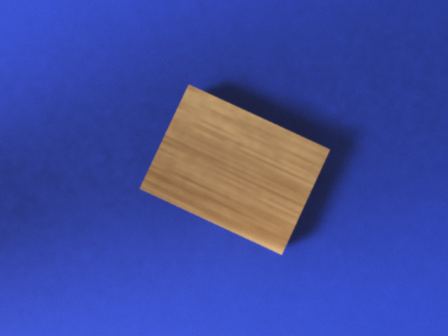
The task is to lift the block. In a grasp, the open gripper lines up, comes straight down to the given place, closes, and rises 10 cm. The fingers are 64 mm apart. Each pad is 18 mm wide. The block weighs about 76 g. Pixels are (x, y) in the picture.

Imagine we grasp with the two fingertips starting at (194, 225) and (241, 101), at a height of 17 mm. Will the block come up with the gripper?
Yes.
